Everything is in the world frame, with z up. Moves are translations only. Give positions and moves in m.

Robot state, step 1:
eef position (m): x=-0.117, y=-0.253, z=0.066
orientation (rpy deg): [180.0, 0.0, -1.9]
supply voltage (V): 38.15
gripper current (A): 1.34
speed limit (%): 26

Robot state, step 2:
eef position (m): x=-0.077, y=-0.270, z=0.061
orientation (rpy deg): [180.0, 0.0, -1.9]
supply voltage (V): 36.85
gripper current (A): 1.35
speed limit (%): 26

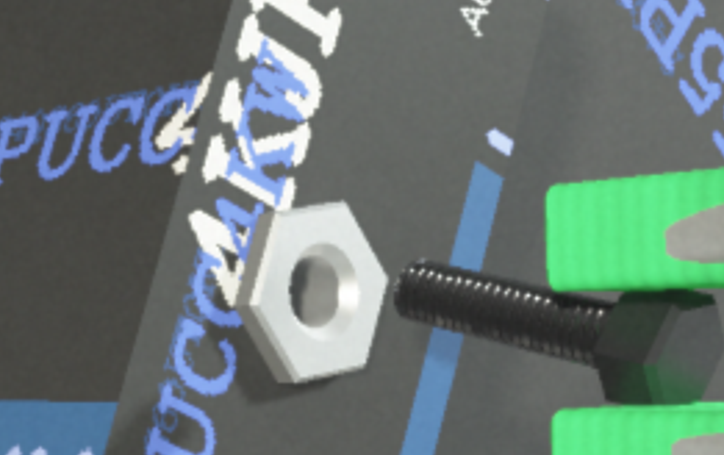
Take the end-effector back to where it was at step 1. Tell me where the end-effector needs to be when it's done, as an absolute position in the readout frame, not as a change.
x=-0.117, y=-0.253, z=0.066
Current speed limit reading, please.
26%
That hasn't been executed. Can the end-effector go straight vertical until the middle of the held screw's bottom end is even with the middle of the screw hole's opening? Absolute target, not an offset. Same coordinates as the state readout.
x=-0.077, y=-0.270, z=0.054
